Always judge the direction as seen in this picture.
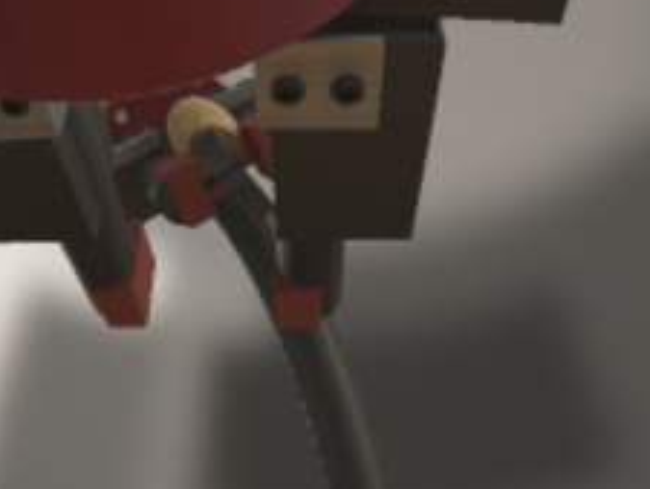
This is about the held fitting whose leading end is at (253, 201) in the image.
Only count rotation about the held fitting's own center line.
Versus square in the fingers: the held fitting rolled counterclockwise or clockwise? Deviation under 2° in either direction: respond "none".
counterclockwise
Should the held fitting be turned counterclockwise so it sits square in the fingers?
no
